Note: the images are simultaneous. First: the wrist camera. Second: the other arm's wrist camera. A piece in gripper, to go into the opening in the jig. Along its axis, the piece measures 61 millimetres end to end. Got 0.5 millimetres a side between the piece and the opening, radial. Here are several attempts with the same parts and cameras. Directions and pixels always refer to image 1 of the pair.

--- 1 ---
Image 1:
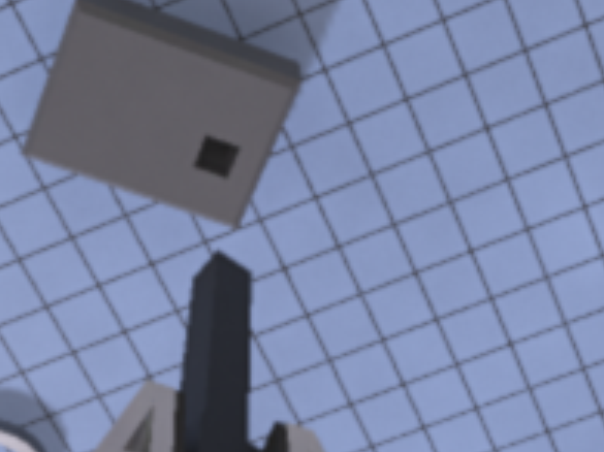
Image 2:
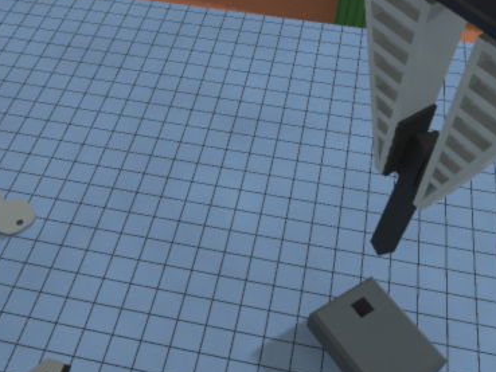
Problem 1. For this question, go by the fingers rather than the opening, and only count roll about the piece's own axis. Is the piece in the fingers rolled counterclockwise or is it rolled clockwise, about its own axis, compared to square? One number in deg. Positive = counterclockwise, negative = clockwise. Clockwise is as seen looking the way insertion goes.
-16
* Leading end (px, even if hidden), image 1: x=222, y=273
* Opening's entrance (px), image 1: x=216, y=157
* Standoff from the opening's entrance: 56 mm

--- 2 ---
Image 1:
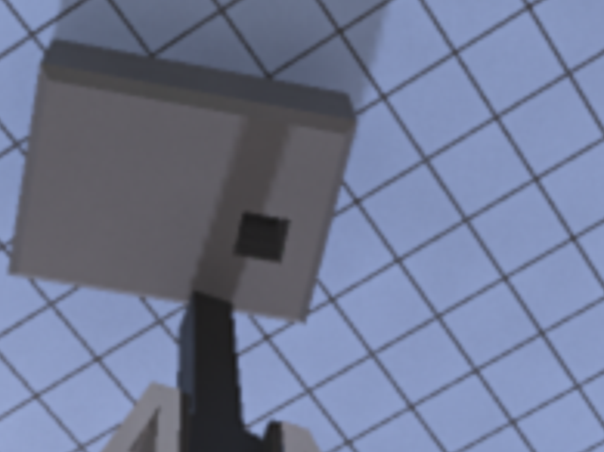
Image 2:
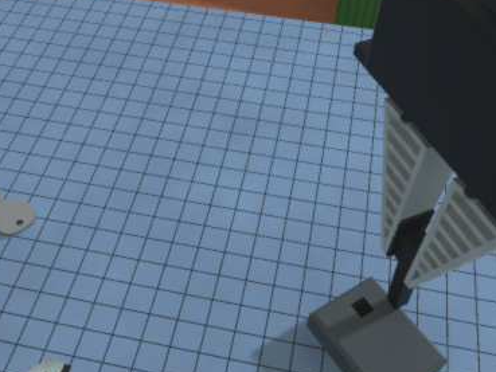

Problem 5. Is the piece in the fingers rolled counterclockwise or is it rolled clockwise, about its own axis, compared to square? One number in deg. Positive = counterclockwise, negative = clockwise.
0
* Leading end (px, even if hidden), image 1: x=205, y=313
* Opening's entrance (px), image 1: x=261, y=237
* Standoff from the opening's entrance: 1 mm

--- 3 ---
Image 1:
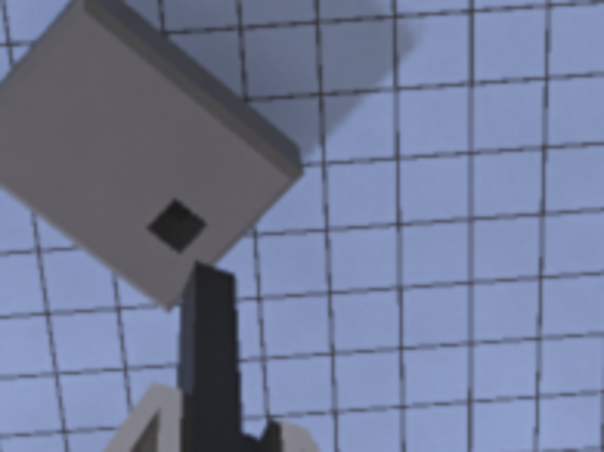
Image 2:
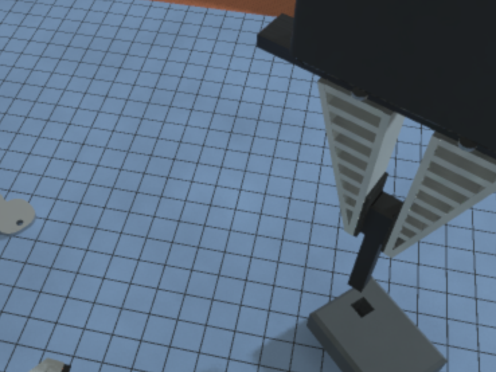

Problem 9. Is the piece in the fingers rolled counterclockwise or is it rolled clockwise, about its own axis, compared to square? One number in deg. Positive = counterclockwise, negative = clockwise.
-1
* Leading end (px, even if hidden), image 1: x=208, y=283
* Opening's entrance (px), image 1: x=177, y=226
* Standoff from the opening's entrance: 17 mm

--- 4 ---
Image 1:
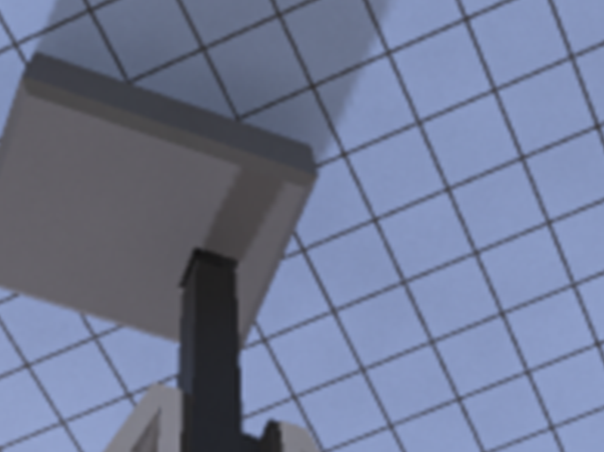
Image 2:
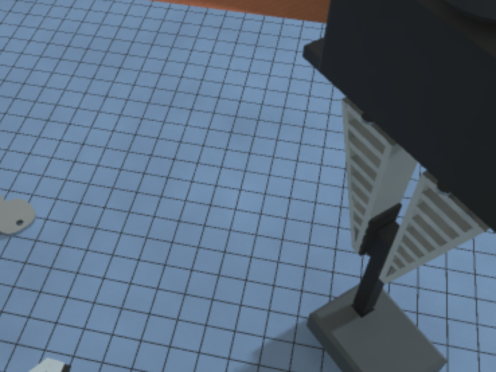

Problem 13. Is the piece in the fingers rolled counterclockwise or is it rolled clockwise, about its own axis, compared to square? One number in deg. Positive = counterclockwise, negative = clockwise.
0
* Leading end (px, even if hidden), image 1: x=208, y=282
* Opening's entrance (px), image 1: x=209, y=274
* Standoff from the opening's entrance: 3 mm

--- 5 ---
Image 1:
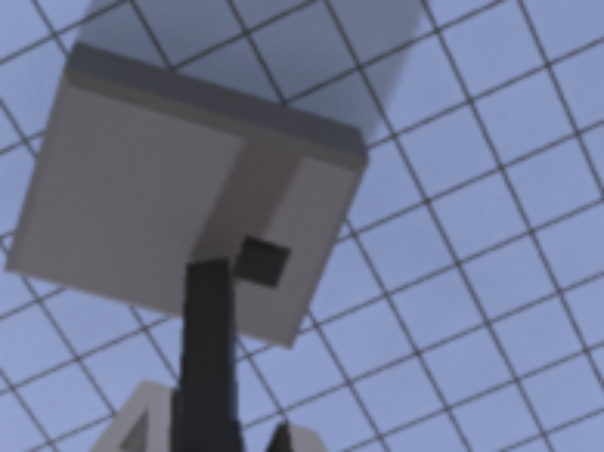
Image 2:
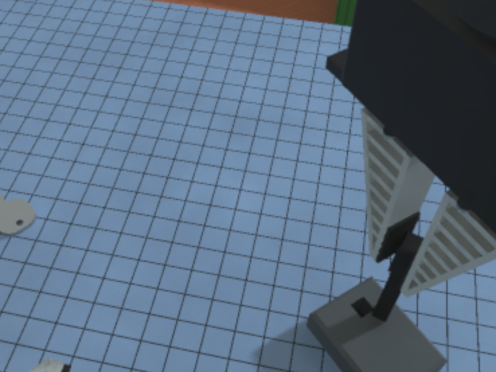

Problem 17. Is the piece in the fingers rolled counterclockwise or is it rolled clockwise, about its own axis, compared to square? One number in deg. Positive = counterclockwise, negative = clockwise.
+30
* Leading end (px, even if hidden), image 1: x=210, y=277
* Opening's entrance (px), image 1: x=260, y=262
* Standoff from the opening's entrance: 0 mm

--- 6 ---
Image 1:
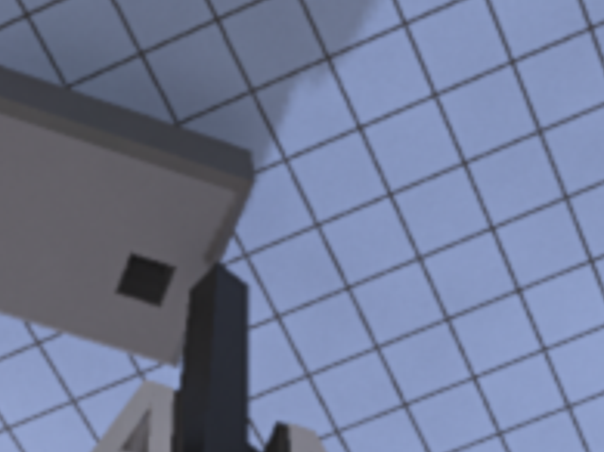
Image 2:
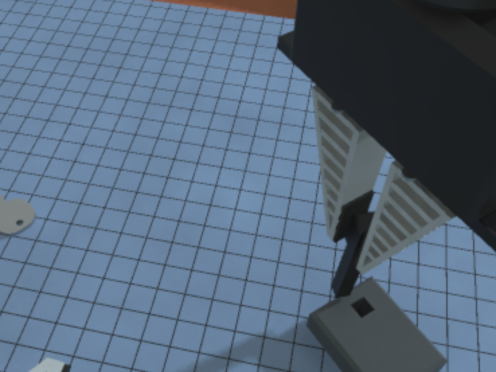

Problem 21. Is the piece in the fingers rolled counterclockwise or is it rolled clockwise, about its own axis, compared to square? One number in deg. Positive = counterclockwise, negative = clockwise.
-21
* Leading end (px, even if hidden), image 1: x=219, y=285
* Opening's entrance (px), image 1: x=145, y=280
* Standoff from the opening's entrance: 2 mm
